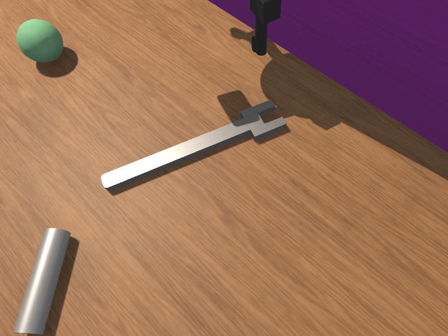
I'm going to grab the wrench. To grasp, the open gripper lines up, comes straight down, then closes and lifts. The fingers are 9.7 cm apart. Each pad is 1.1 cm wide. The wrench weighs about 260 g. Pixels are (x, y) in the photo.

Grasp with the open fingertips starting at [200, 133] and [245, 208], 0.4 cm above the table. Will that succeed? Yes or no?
Yes
